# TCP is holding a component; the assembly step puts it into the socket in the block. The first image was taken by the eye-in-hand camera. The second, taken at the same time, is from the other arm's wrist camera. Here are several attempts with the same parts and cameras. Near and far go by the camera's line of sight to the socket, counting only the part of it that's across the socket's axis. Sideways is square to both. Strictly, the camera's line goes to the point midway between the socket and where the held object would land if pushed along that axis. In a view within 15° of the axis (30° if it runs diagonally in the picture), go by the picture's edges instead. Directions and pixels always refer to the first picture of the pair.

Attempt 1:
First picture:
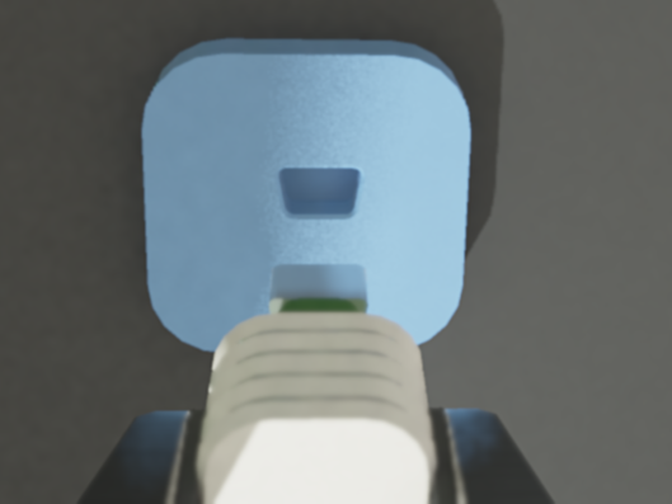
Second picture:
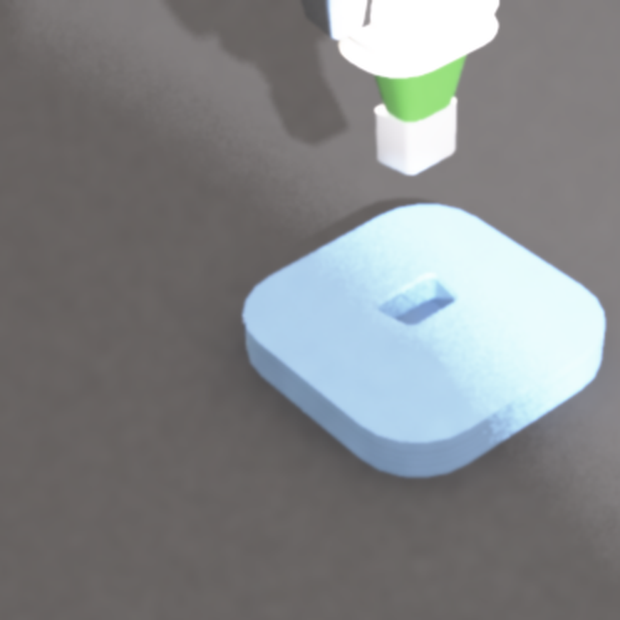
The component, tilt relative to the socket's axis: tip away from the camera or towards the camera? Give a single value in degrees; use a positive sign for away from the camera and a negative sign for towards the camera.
0
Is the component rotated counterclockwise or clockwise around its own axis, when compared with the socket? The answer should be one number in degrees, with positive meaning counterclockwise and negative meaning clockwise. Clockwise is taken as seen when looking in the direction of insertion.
0

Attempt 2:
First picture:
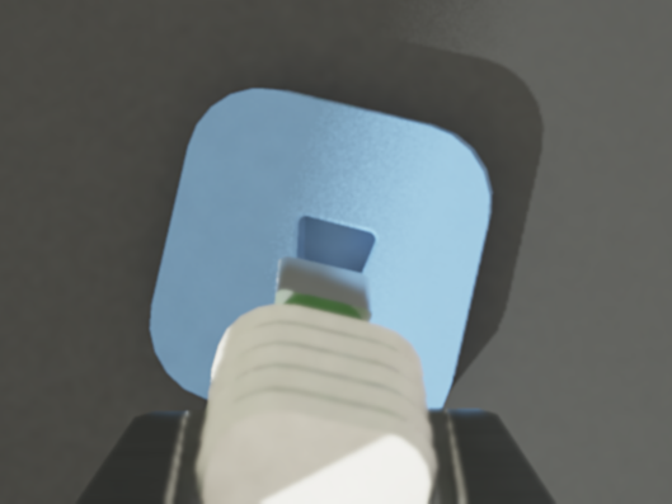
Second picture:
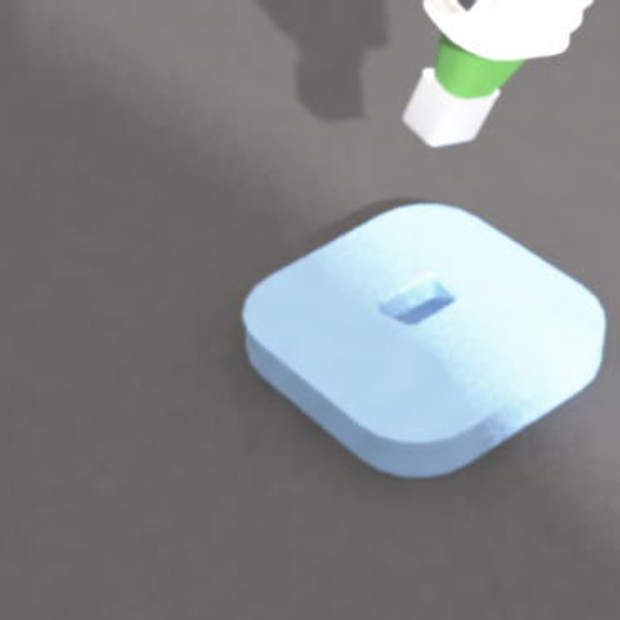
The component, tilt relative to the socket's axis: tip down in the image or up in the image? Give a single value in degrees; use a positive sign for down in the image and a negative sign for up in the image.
-20
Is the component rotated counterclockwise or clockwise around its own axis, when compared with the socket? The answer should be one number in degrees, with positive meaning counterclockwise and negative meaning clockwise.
-5

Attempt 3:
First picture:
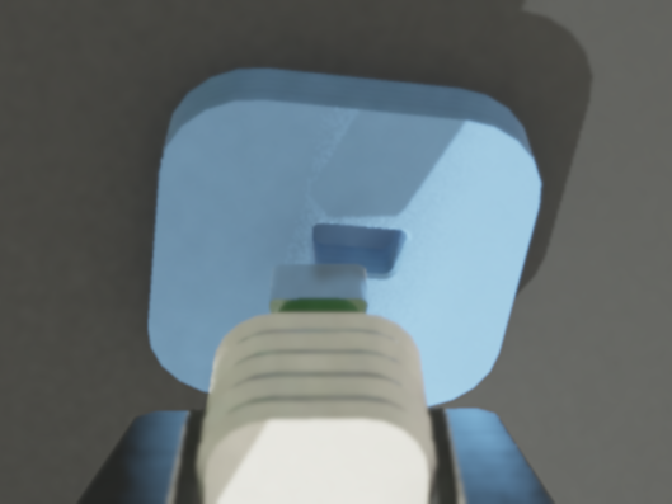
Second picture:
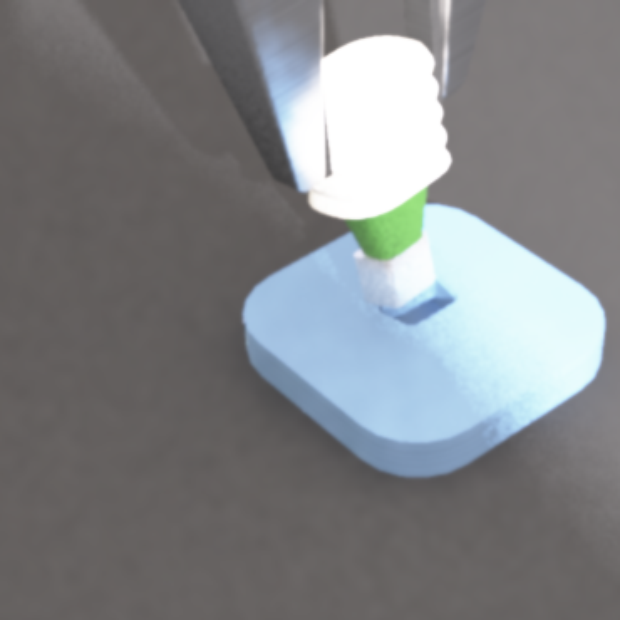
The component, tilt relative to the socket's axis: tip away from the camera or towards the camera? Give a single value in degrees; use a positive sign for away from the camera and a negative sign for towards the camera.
+12
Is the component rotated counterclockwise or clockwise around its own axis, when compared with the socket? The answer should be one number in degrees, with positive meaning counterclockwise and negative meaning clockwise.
+7

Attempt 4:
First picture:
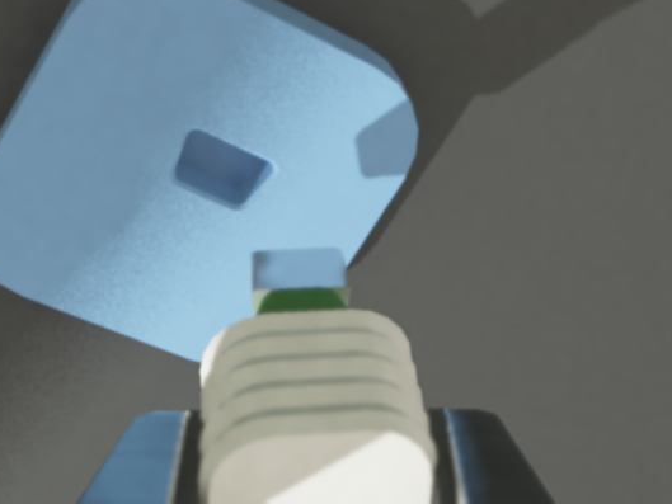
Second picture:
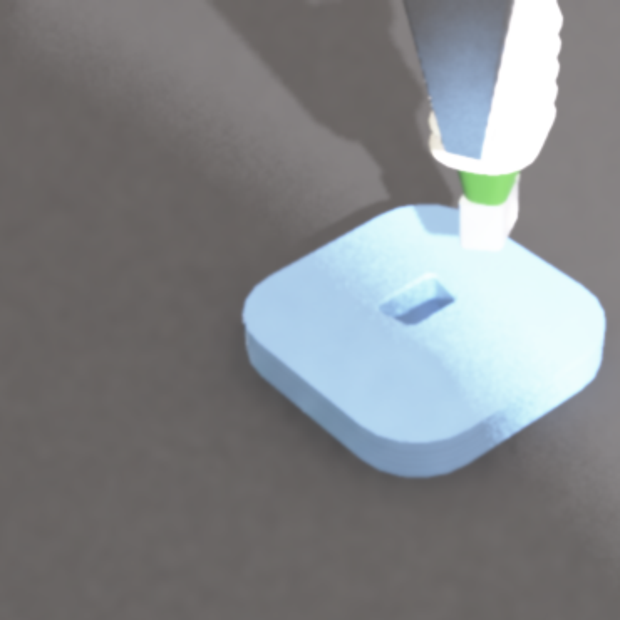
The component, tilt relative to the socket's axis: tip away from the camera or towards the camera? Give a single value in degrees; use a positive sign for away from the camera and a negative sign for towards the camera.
0
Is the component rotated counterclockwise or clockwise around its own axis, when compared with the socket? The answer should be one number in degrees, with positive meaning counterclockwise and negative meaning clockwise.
+30

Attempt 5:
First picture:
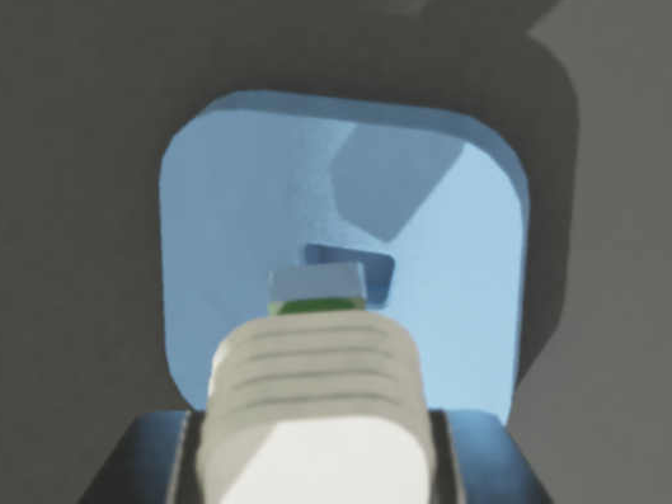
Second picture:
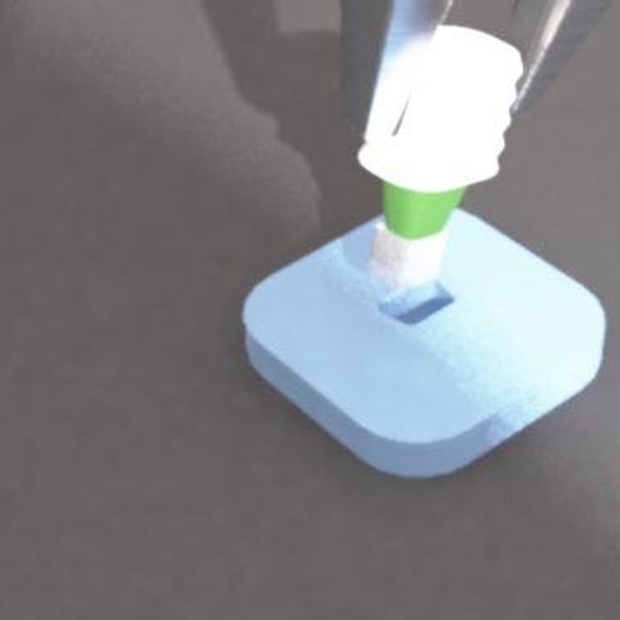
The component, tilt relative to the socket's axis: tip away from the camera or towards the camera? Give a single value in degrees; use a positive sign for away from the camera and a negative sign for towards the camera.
+8
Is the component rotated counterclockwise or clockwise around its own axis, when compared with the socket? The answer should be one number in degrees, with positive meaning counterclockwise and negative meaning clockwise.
+4

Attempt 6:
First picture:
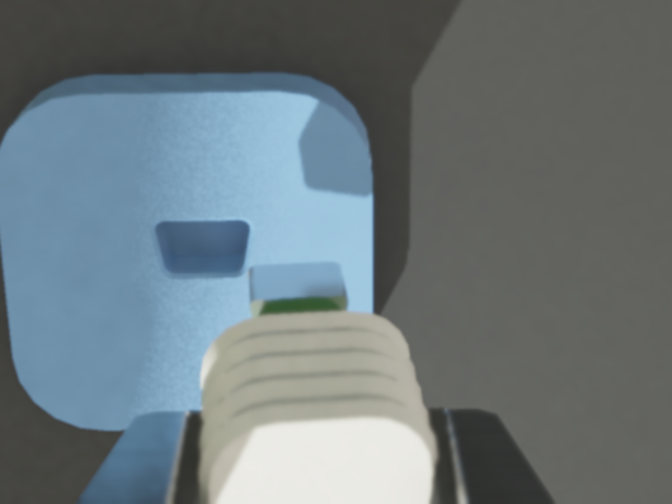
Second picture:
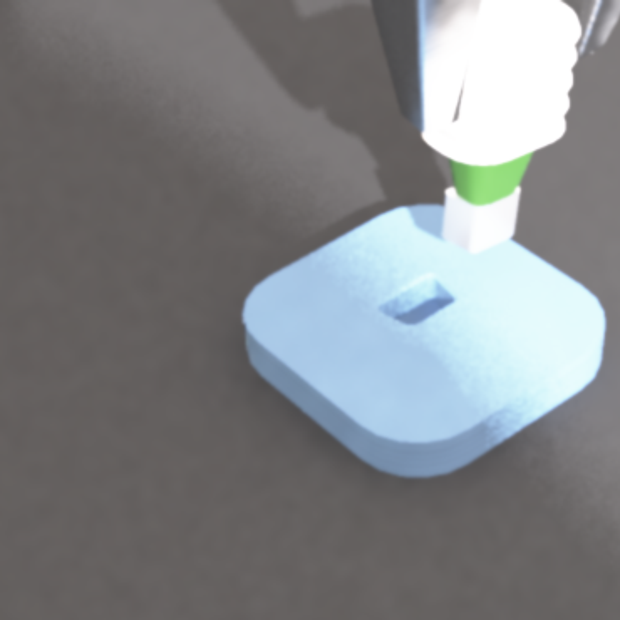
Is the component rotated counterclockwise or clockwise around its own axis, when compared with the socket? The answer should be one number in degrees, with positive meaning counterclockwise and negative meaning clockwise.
-1
